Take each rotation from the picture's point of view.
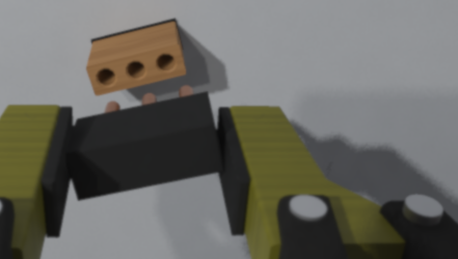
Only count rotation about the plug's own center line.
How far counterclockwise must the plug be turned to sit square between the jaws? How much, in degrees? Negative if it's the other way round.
-14
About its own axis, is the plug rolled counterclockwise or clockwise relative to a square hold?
Counterclockwise
